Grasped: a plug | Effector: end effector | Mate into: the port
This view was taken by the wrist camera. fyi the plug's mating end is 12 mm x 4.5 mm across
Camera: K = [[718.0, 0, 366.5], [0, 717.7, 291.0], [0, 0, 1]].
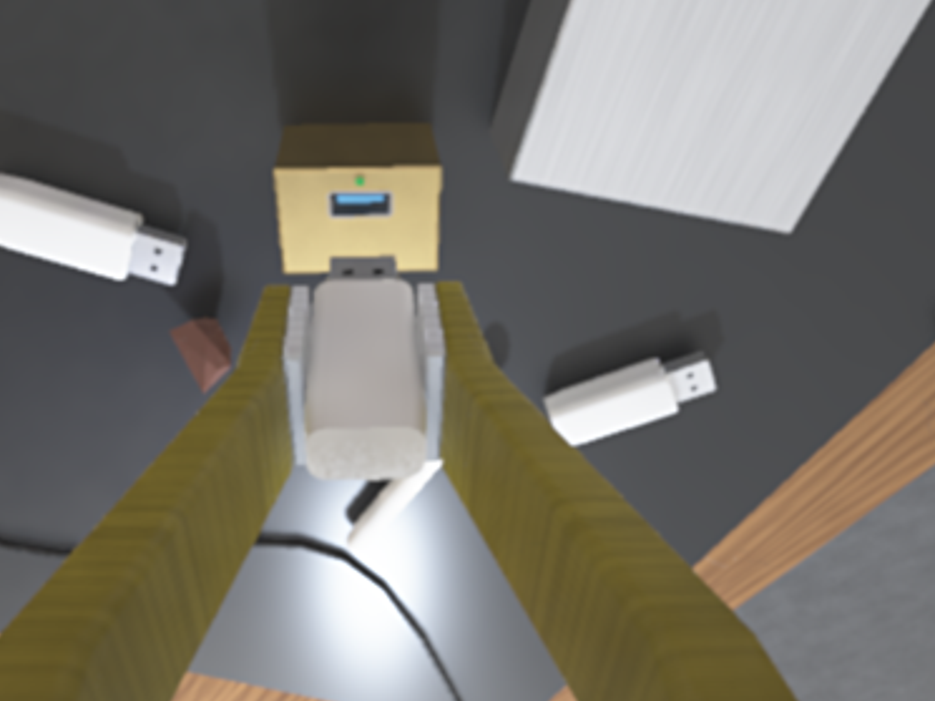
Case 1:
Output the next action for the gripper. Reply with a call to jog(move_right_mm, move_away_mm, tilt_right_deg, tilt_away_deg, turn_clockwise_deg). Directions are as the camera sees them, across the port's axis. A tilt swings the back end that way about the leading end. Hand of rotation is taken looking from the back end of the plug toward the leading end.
jog(-0.3, -0.1, 0, 0, 0)
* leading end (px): (363, 265)
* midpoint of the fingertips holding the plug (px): (364, 337)
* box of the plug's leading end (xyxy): [329, 254, 396, 276]
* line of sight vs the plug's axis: 32 degrees
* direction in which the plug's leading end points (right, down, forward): [-0.01, -0.55, 0.83]
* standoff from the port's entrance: 24.7 mm
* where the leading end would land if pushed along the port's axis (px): (361, 204)
